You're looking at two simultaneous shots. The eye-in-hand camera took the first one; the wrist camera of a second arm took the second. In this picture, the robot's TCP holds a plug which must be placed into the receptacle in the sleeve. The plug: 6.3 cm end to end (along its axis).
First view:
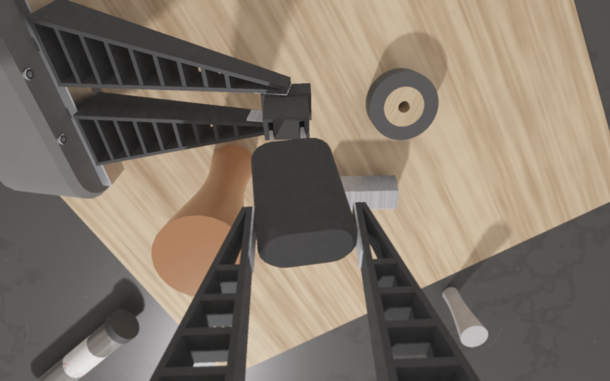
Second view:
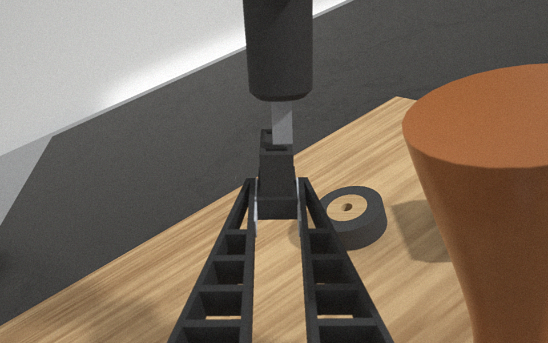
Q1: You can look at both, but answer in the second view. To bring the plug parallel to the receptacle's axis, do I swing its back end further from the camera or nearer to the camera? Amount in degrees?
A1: Nearer, 6°
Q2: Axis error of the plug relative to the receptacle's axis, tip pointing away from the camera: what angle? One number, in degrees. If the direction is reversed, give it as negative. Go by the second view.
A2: -6
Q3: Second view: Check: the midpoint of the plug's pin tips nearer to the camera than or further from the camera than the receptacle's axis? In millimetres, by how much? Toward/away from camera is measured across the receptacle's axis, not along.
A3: Nearer, 0.1 mm
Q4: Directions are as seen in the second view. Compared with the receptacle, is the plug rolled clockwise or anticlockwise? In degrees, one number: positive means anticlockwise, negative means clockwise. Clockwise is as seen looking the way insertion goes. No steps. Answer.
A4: 0
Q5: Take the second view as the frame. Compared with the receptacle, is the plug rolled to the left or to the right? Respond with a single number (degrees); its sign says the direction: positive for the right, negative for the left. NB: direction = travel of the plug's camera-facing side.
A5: 0
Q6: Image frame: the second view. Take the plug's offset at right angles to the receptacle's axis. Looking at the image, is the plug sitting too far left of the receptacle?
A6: No
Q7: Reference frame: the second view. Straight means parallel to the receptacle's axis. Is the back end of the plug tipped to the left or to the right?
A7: left
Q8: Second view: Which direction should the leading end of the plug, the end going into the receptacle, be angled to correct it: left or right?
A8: left
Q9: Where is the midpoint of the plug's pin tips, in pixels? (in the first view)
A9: [286, 134]
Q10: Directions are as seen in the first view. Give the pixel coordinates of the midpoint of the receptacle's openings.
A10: [286, 129]
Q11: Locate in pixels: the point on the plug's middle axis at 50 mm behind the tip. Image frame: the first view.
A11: [303, 220]
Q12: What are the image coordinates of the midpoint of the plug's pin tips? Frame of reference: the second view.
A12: [282, 137]
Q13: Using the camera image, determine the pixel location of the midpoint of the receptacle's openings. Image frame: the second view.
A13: [276, 140]
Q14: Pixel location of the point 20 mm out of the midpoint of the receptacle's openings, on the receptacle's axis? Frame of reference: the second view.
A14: [275, 82]
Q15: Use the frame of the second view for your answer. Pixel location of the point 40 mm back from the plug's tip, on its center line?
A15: [277, 7]
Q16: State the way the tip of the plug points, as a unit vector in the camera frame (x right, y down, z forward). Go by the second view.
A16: [0.05, 0.91, 0.42]
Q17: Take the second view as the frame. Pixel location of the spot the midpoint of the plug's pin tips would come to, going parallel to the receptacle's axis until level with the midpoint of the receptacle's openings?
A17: [282, 140]
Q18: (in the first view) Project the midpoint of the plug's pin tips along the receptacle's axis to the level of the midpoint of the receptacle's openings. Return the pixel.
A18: [286, 133]
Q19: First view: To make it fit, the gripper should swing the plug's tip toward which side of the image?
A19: Right
